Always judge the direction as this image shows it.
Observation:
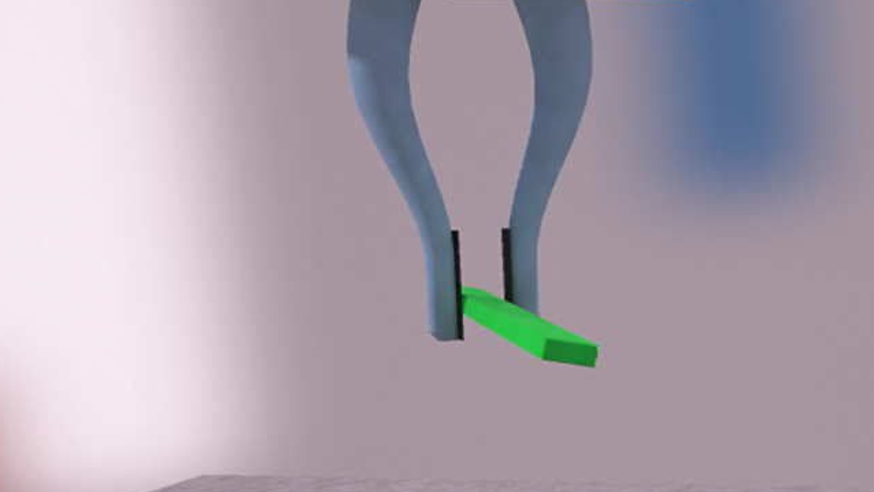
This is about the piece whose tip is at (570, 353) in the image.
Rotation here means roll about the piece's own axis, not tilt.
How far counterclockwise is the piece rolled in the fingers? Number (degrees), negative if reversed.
-13
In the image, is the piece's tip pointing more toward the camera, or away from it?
Toward
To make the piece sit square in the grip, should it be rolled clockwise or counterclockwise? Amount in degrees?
13 degrees counterclockwise
